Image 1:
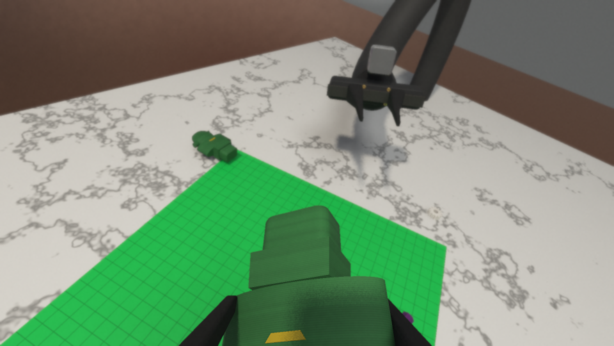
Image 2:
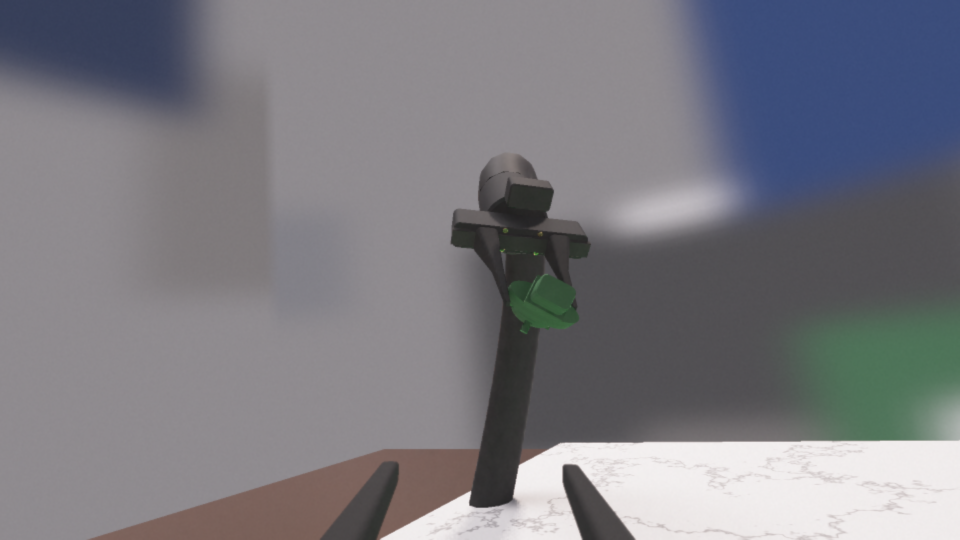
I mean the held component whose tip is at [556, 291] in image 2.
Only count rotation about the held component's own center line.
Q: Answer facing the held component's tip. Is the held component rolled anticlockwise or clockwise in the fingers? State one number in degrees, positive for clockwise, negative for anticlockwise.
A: 24
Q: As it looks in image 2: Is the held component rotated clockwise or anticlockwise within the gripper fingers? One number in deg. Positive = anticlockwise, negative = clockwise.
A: -24
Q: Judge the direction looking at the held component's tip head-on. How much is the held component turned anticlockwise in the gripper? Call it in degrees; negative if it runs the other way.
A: -24
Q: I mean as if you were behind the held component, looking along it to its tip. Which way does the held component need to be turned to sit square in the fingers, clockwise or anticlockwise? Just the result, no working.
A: Clockwise
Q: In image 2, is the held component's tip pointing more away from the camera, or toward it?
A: Toward
